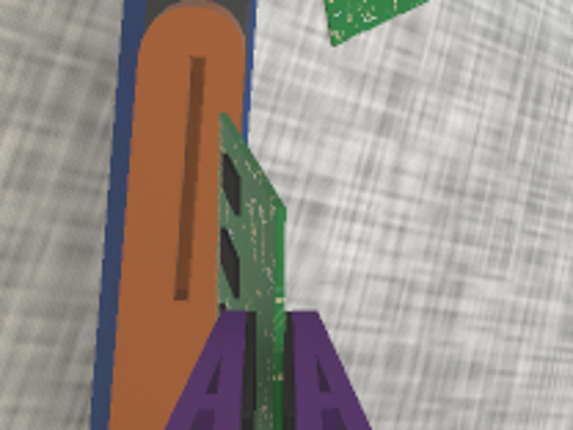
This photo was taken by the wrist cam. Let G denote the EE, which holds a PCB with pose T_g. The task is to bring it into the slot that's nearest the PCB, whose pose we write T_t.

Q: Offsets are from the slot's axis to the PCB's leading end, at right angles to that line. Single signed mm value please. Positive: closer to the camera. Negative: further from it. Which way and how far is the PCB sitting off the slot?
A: -2.6

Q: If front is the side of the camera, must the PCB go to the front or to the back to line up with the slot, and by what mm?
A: To the front, 2.6 mm.

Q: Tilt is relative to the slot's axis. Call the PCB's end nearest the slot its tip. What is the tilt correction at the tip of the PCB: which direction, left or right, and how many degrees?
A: Right, 11.9°

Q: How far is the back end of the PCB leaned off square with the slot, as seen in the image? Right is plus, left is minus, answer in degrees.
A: 11.9°

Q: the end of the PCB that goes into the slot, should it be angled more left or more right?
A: right

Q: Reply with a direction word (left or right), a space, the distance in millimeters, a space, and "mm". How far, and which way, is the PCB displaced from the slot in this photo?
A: right 9.3 mm

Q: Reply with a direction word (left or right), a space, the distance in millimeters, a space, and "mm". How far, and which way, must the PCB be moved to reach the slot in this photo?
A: left 9.3 mm

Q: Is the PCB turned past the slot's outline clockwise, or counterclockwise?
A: counterclockwise

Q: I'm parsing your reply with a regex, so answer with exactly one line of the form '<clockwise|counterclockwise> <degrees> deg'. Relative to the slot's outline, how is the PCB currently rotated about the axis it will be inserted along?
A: counterclockwise 3.1 deg

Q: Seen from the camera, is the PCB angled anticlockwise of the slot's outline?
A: Yes
